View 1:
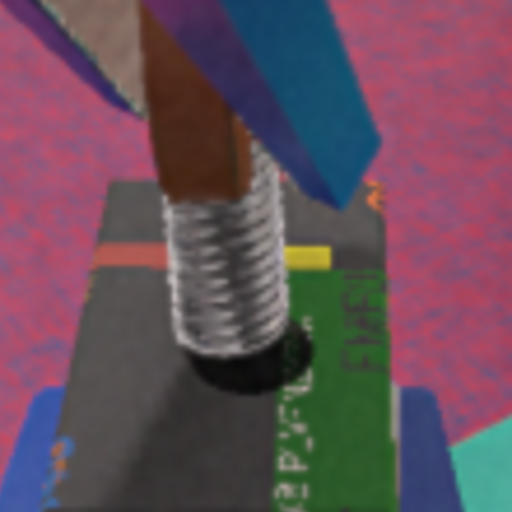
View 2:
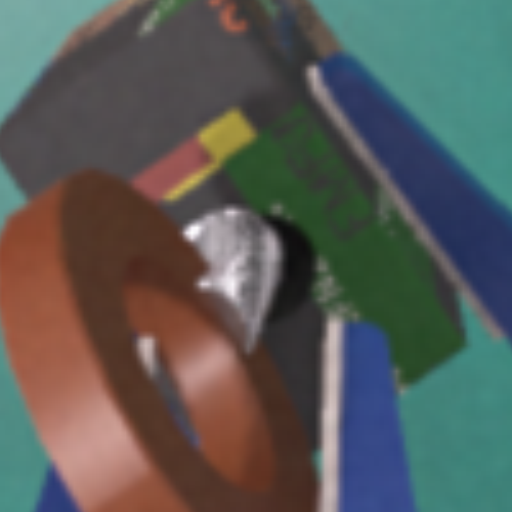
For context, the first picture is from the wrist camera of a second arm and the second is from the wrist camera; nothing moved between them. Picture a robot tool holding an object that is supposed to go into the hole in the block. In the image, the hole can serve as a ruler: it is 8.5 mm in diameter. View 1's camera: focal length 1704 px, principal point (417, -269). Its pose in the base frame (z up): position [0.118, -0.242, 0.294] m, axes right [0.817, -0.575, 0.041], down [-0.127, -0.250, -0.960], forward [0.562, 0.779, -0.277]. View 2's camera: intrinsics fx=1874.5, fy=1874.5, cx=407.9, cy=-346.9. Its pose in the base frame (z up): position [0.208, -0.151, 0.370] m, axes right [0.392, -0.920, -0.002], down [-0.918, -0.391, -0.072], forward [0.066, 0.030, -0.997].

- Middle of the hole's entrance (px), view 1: (251, 350)
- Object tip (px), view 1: (232, 324)
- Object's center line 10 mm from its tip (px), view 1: (222, 198)
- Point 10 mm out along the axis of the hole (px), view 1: (252, 228)
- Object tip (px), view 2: (232, 258)
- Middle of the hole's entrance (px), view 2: (263, 268)
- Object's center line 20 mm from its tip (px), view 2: (188, 349)
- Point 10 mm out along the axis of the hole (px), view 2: (257, 311)
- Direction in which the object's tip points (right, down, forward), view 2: [0.05, 0.02, 1.00]
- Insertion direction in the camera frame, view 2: [-0.03, 0.01, 1.00]
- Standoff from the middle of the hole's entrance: 0.5 mm
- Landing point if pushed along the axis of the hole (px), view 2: (232, 256)
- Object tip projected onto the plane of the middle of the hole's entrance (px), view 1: (232, 329)
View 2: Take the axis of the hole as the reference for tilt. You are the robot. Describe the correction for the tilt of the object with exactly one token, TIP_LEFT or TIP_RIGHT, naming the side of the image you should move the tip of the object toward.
TIP_LEFT
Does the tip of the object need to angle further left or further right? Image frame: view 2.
Further left
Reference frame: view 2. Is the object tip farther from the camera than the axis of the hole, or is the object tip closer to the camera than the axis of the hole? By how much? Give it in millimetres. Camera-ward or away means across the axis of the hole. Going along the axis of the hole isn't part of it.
0.5 mm closer
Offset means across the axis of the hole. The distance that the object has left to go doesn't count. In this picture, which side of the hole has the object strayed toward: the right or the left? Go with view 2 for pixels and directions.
It has strayed toward the left.
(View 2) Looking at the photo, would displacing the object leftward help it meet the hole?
No
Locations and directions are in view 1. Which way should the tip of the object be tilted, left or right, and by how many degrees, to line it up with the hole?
Left, 4 degrees
